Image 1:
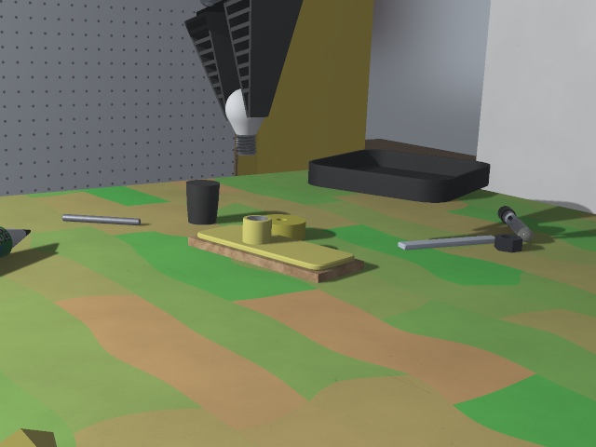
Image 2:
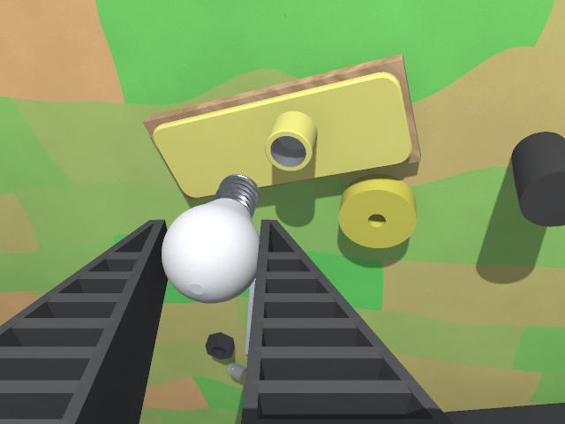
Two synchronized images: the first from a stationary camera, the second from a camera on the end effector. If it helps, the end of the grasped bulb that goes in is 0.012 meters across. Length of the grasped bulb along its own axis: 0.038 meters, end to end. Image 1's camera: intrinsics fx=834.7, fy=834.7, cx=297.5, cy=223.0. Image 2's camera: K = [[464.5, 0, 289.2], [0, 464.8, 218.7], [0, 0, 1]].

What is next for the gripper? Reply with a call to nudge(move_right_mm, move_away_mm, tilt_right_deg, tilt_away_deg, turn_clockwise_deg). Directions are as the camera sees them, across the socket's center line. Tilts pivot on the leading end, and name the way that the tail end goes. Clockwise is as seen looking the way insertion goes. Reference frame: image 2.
nudge(9.9, 9.4, 0, 2, 0)
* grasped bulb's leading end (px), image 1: (246, 154)
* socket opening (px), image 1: (257, 218)
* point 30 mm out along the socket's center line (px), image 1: (259, 169)
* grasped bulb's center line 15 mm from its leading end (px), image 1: (246, 128)
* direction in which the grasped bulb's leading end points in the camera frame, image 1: [-0.01, 0.97, 0.24]
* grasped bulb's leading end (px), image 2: (240, 190)
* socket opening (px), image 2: (288, 151)
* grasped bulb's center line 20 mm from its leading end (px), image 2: (220, 236)
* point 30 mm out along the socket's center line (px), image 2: (271, 202)
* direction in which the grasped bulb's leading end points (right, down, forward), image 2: [0.17, -0.62, 0.77]
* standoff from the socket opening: 40.7 mm
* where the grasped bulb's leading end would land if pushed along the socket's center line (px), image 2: (270, 120)
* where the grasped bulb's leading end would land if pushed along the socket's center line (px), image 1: (244, 221)
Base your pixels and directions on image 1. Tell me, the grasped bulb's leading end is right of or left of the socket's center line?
left
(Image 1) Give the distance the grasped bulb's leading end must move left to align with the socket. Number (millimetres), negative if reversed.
-7.8
